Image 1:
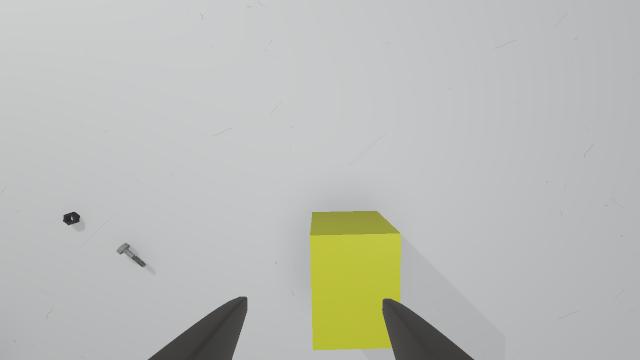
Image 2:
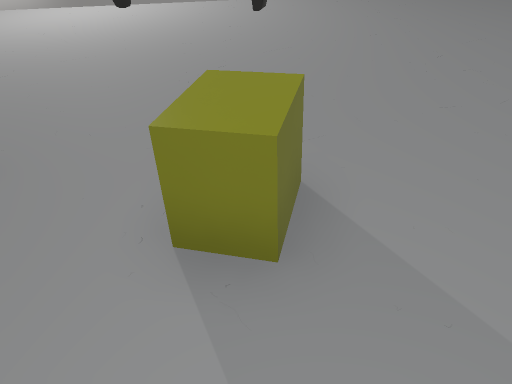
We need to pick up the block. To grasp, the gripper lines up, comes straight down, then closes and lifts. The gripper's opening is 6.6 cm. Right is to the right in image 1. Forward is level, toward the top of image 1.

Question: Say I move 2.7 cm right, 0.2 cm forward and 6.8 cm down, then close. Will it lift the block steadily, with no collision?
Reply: Yes.

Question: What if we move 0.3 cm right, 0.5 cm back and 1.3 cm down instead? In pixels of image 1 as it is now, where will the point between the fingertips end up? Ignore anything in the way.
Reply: [321, 300]

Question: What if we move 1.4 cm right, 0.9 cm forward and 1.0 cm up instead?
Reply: [344, 297]

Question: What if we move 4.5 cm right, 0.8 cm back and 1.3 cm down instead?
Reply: [398, 304]

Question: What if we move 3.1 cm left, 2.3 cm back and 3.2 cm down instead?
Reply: [264, 312]

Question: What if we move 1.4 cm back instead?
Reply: [315, 330]

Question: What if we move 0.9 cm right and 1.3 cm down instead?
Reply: [331, 291]

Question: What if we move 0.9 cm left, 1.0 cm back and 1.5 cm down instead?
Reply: [299, 307]

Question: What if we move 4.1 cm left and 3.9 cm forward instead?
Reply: [229, 227]
